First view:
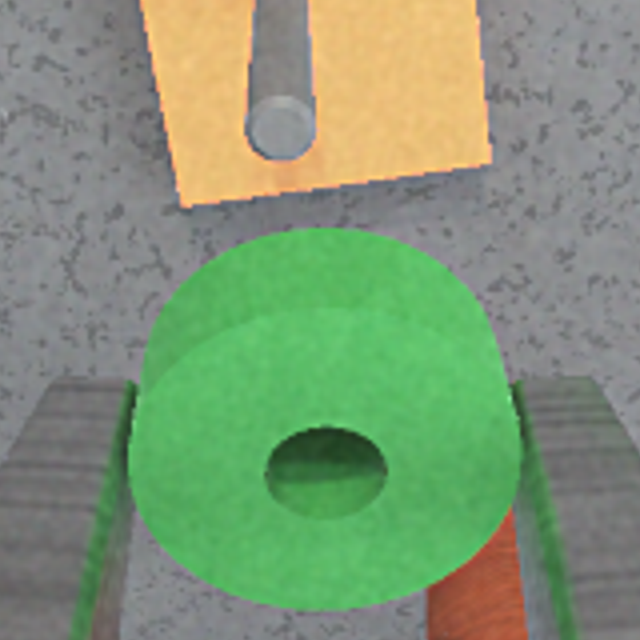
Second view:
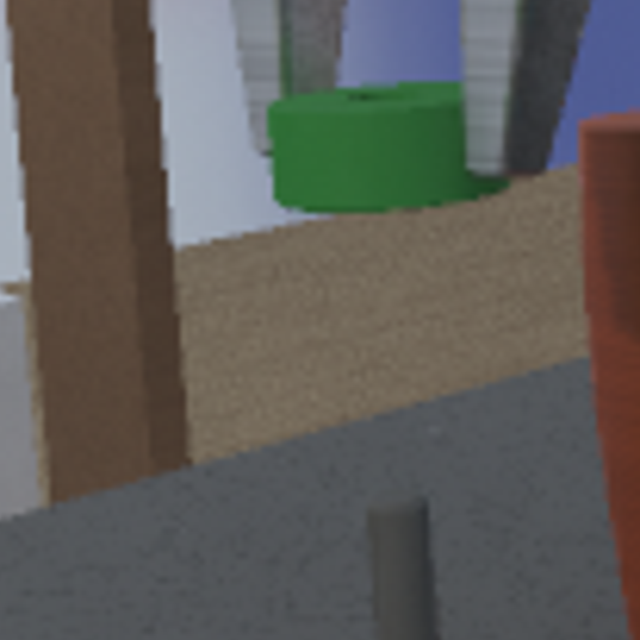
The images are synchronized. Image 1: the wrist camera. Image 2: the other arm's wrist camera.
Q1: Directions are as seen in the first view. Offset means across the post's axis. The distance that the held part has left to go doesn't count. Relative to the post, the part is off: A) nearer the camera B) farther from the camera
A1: B
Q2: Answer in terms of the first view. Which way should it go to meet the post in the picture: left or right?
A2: Left
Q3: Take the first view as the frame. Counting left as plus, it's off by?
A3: -3.0 mm
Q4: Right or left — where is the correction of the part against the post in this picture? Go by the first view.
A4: Left
